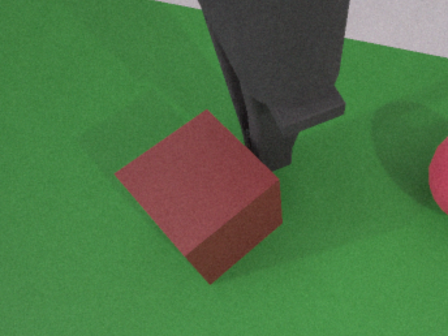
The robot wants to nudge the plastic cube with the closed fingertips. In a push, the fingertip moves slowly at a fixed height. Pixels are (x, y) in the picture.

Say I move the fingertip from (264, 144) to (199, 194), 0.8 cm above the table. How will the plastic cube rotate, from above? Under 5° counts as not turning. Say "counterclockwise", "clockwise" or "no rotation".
counterclockwise
